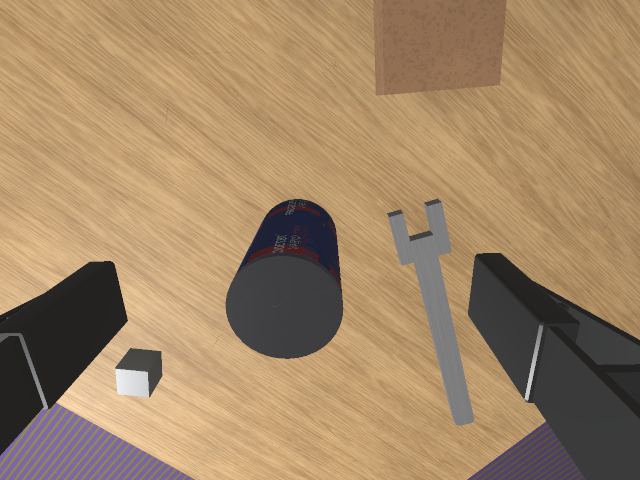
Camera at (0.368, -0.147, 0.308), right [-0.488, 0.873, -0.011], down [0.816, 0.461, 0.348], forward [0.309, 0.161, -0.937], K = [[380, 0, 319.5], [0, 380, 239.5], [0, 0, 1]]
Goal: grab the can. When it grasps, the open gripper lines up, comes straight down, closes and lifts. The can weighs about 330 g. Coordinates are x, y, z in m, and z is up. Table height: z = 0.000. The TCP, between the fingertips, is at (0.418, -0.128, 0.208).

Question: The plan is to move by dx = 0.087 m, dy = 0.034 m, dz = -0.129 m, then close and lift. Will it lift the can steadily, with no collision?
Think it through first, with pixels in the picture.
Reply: Open fingertips: (219, 321) and (366, 319)
Their height above the table: 0.079 m
Way in: clear.
The fingers overlap it by 0.043 m from their tips.
They meet a corner or a slope.
That's too steep for friction to hold.
Answer: No
